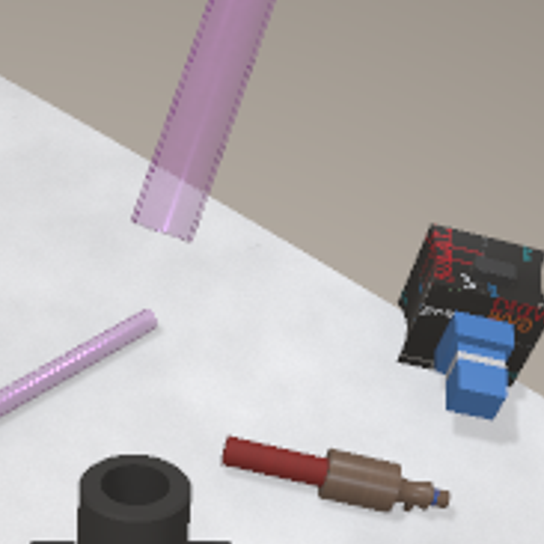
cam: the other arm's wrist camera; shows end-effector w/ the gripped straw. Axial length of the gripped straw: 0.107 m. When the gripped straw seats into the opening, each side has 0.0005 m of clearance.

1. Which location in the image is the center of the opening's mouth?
(135, 484)
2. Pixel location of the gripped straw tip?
(161, 231)
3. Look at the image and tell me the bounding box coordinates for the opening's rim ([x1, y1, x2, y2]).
[100, 464, 170, 505]
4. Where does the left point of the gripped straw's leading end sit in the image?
(130, 221)
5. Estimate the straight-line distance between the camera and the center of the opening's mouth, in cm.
12.8 cm
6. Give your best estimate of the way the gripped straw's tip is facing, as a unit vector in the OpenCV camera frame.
[-0.33, 0.94, 0.01]
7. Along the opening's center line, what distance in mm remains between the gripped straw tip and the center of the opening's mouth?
29 mm
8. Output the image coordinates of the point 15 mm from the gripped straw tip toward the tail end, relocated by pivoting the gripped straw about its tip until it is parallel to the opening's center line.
(167, 97)
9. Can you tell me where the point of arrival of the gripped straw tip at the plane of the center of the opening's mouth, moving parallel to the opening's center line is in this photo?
(150, 456)
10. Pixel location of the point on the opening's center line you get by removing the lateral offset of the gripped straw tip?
(144, 253)
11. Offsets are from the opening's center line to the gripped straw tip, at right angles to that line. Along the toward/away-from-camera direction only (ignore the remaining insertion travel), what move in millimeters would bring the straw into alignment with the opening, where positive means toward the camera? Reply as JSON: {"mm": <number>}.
{"mm": 6}
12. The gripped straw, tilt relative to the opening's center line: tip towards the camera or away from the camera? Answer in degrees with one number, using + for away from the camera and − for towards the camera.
-26
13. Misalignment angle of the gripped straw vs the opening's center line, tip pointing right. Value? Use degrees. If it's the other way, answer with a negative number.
-17
